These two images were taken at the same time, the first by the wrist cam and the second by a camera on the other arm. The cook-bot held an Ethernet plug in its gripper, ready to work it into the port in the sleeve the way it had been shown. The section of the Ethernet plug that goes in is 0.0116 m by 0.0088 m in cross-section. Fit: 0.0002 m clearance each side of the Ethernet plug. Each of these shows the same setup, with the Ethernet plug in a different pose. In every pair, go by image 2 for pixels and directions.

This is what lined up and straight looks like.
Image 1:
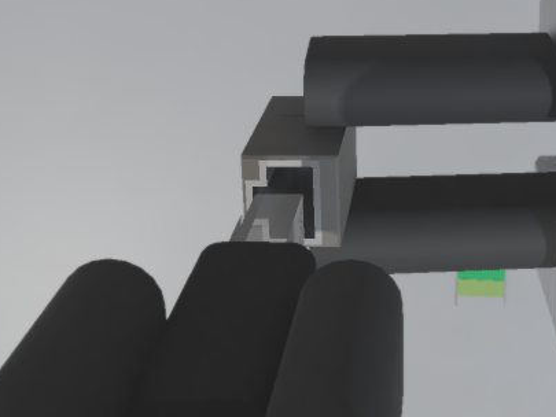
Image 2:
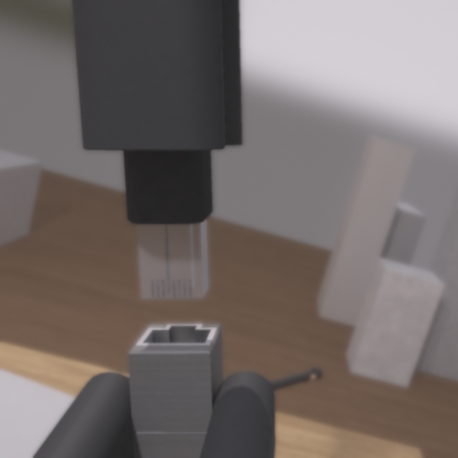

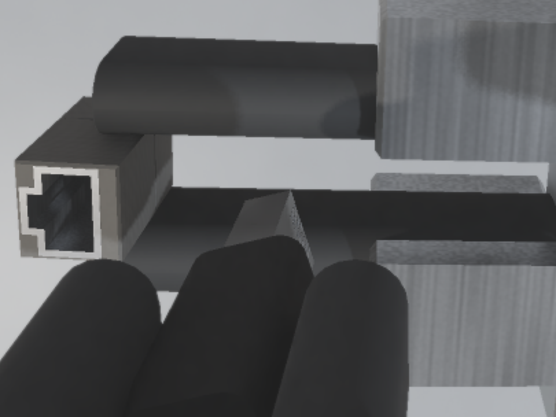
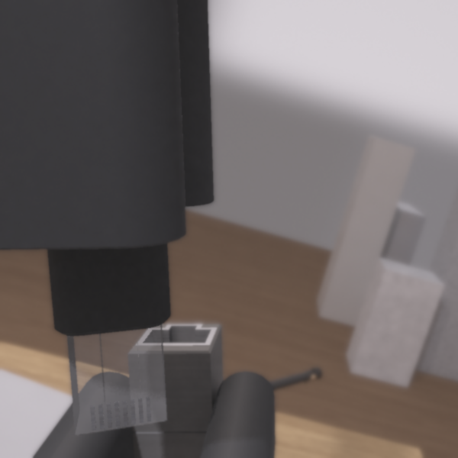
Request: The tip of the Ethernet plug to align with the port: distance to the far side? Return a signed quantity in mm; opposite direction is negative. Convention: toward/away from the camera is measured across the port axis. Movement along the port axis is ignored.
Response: 28.5
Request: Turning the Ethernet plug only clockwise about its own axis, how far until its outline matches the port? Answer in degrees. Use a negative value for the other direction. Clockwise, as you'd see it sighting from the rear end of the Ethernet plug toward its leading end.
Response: 18
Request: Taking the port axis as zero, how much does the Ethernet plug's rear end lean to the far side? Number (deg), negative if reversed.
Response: 0
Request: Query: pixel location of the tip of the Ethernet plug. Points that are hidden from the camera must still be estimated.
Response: (122, 416)

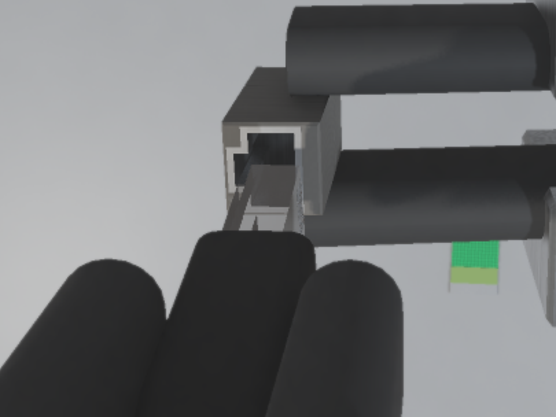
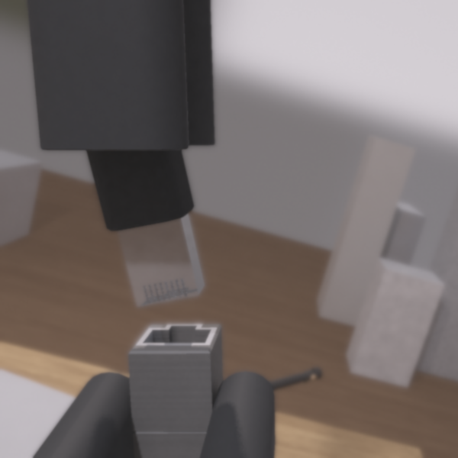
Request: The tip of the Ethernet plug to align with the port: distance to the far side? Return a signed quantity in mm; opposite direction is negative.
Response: 2.5
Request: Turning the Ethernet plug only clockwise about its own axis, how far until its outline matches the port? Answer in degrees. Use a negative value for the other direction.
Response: 0
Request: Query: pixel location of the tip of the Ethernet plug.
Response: (172, 297)
